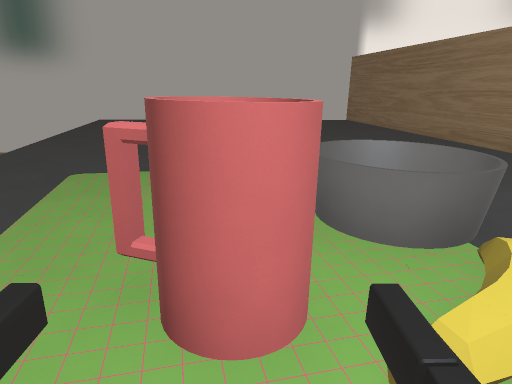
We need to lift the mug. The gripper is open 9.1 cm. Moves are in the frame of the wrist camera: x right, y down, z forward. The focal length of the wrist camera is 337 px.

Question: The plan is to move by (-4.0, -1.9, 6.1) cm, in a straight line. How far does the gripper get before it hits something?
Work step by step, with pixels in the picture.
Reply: Path of the gripper's tip: (208, 303) to (140, 218)
Height above the table: 4.3 cm to 4.3 cm
After 3.9 cm, a finger hits the mug at (289, 237).
Answer: About 3.9 cm

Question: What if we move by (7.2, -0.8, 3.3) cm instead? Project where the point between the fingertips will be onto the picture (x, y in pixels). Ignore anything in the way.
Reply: (410, 254)

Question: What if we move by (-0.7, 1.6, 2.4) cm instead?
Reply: (199, 327)

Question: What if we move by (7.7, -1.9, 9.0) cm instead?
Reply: (371, 214)

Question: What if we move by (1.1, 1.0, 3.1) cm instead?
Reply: (249, 303)

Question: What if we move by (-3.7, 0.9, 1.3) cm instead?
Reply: (99, 319)

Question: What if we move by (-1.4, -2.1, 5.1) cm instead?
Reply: (193, 217)

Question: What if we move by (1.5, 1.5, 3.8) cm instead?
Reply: (260, 310)
